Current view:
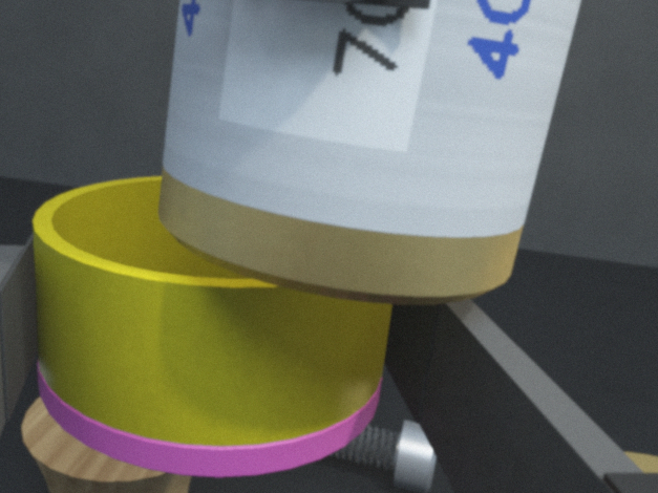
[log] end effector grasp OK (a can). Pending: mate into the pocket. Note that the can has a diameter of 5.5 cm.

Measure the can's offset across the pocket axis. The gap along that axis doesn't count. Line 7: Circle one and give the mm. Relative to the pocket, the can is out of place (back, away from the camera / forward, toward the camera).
Forward, toward the camera, 16.7 mm

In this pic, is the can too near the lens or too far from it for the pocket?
Too near

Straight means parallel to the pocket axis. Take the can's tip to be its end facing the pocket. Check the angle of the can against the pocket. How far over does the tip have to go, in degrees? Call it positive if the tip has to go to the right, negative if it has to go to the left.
+4°

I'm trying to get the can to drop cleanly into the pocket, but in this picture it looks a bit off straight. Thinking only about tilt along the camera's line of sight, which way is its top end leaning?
Away from the camera

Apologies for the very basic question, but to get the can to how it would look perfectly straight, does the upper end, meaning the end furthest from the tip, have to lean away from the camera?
No

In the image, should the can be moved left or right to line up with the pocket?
Left

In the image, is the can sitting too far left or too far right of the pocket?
Right
